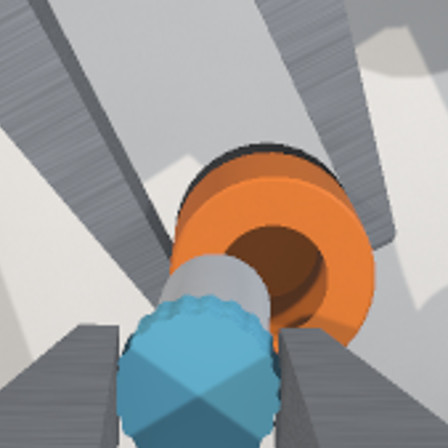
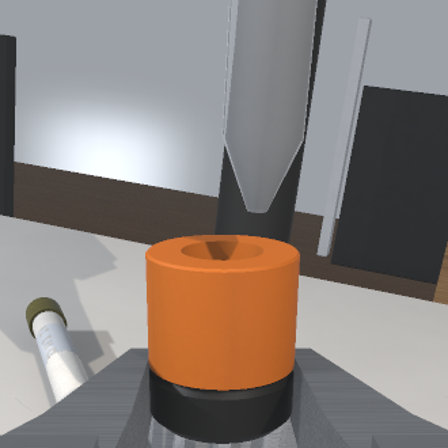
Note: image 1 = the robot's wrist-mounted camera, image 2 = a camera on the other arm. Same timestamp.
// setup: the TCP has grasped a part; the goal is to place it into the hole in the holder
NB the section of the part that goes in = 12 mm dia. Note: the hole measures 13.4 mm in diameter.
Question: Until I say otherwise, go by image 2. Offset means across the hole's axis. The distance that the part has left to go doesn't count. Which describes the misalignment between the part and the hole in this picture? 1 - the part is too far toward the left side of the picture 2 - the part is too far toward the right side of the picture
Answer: 2

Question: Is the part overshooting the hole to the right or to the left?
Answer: right

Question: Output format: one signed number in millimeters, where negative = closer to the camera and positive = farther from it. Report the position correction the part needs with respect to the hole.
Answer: 4

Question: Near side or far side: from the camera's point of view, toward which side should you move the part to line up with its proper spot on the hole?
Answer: Far side

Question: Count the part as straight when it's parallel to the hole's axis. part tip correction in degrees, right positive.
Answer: 2.8

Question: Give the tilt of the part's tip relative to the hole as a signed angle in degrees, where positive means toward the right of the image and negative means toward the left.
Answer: -2.8°

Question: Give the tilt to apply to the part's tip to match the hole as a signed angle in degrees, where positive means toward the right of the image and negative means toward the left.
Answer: +2.8°
